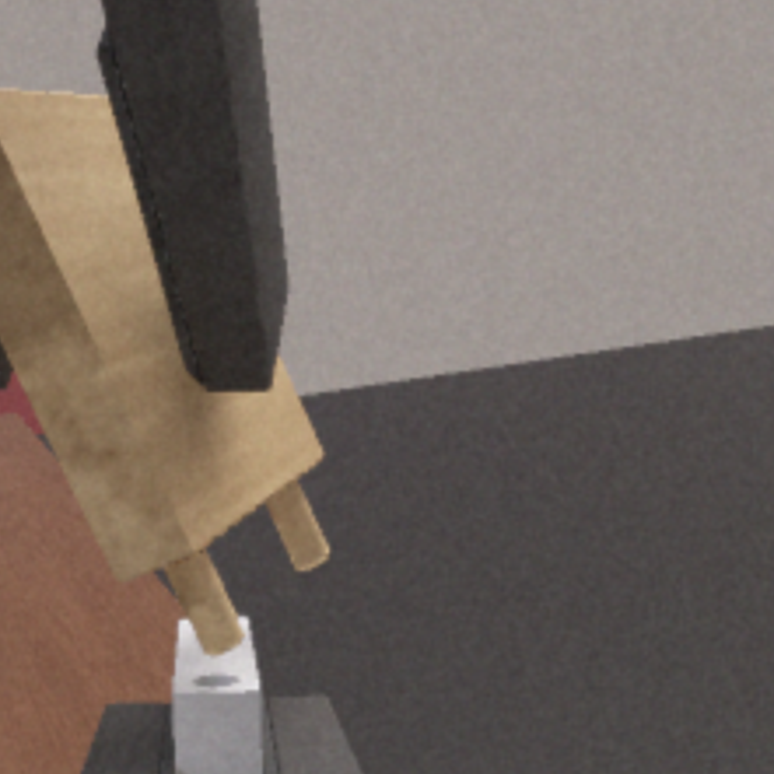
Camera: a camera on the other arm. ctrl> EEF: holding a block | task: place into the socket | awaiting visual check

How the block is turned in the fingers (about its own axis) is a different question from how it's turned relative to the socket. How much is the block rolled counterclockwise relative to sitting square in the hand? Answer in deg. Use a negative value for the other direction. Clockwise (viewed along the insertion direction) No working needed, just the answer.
-11

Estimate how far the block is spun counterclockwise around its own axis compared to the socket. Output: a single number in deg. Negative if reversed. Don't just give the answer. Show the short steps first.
Across its tip, its midline runs from (258,608) to (291,596)
Matched to the socket, that would run from (256,611) to (292,594)
So it's rolled about 26° clockwise
Answer: -26

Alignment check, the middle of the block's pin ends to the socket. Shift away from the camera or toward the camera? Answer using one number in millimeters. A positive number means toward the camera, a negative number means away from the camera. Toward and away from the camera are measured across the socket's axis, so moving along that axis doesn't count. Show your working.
Tip at (274,602), socket at (214,650)
Gap along the axis ≈ 5.3 mm
Pushed straight in, it lands at (276,652)
Its miss has a component of 3.5 px toward the camera
Scale that way ≈ 2.13 px/mm
Offset = 3.5 / 2.13 = 1.6 mm
Answer: -1.6

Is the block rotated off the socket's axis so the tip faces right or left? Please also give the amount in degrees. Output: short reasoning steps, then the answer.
Tip at (274,602)
50 mm back along its center line: (64,151)
If it were straight, that would be at (261,100)
The difference has a component of 198.3 px left
At about 10.16 px/mm, that's 198.3 / 10.16 = 19.5 mm
Its tail end leans asin(19.5 / 50) = 23° that way, so its tip points right
Answer: Right, 23°
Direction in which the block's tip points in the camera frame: [0.42, 0.90, 0.14]
